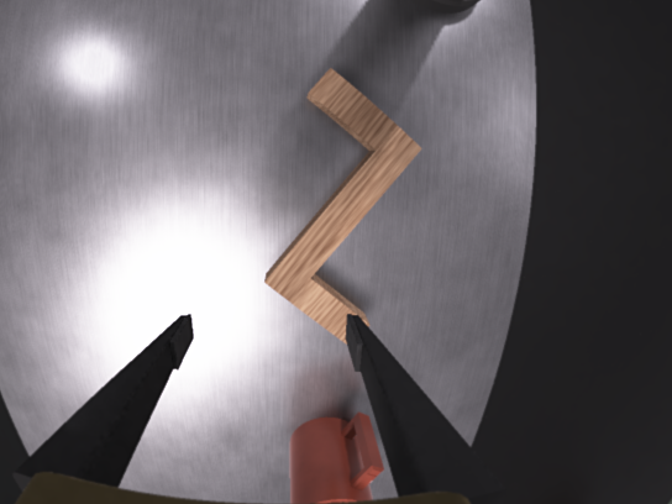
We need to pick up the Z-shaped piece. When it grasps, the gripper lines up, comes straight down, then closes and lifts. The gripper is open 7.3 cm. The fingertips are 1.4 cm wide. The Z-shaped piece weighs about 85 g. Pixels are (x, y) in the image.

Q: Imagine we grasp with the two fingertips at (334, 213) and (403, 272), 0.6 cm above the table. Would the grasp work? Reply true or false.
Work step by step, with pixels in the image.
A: Way in: a finger hits the Z-shaped piece at (340, 208).
Answer: false
